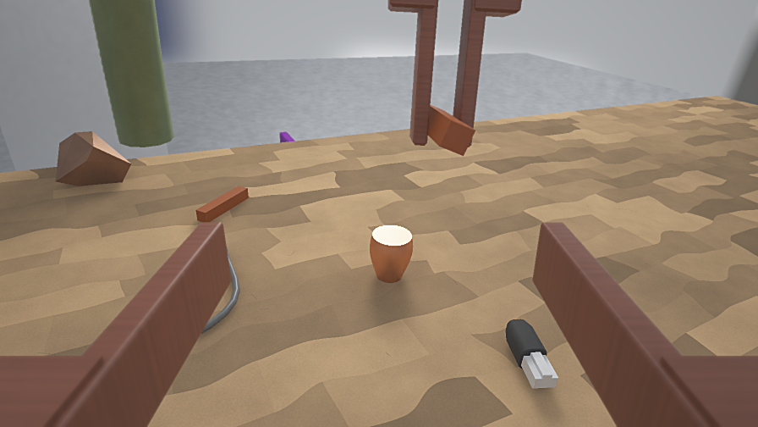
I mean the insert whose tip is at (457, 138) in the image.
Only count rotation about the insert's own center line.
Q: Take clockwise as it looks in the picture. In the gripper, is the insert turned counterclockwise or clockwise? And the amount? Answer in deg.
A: clockwise, 20 degrees
